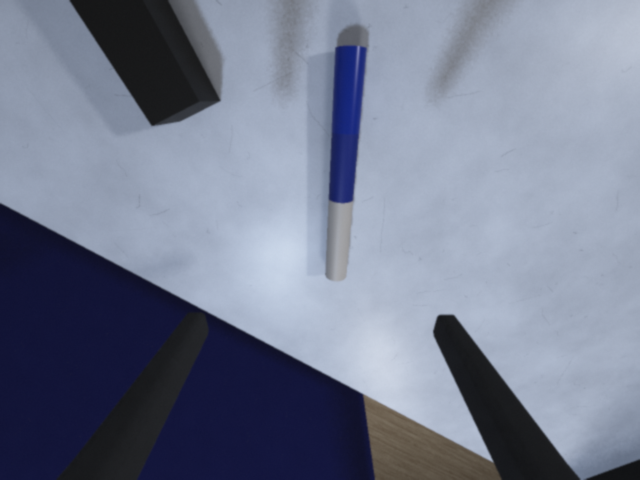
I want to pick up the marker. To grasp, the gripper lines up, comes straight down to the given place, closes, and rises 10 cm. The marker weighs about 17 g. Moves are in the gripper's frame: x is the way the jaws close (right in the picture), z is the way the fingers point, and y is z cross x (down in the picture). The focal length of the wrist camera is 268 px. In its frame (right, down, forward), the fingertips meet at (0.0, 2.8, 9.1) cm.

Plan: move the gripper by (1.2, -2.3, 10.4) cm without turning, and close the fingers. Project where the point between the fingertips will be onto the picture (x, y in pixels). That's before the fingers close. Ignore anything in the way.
(340, 176)

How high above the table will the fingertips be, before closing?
0.3 cm

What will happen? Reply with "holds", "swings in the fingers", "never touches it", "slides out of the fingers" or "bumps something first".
holds

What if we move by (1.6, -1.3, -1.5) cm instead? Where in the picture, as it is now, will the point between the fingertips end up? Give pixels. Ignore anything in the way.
(380, 330)

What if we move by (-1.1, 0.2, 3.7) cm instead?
(298, 267)

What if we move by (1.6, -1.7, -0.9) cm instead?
(377, 301)

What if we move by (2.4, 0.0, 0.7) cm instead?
(386, 308)
